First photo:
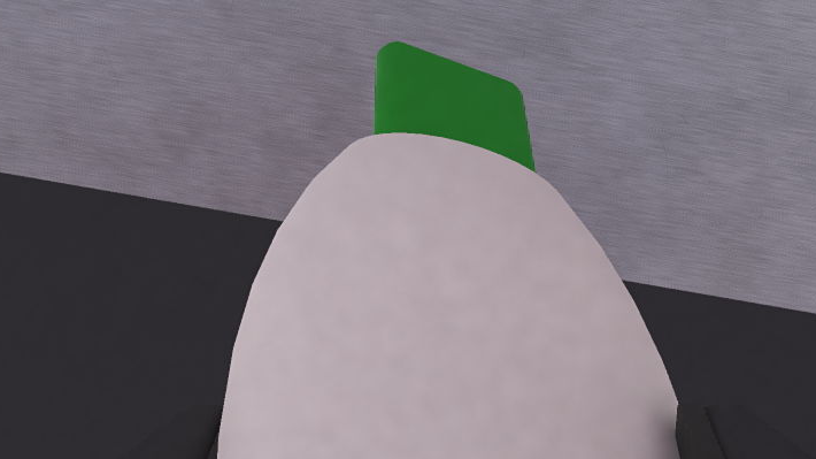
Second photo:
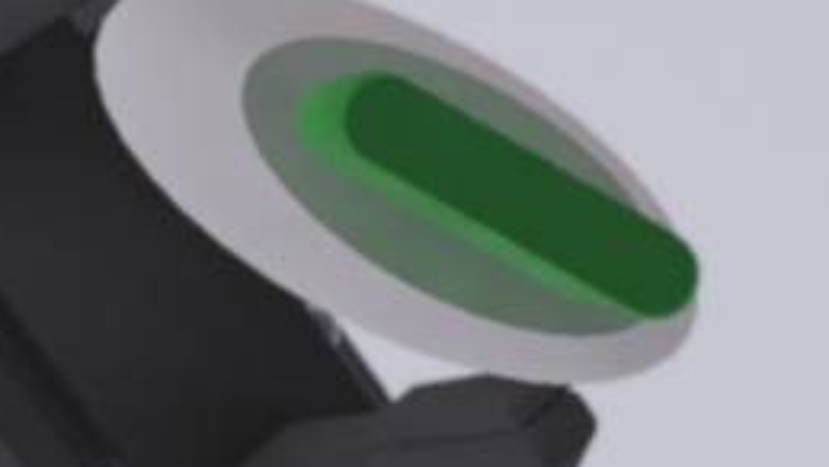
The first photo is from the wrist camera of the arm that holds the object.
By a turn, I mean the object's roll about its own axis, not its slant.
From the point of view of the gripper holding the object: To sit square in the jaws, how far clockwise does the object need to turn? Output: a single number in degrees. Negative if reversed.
-25
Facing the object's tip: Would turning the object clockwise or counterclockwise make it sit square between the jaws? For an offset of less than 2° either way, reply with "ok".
Clockwise
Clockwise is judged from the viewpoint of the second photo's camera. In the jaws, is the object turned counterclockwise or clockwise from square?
Counterclockwise
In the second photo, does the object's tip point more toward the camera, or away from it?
Toward
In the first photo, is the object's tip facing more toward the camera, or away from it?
Away
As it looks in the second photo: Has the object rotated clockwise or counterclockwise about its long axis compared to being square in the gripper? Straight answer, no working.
Counterclockwise
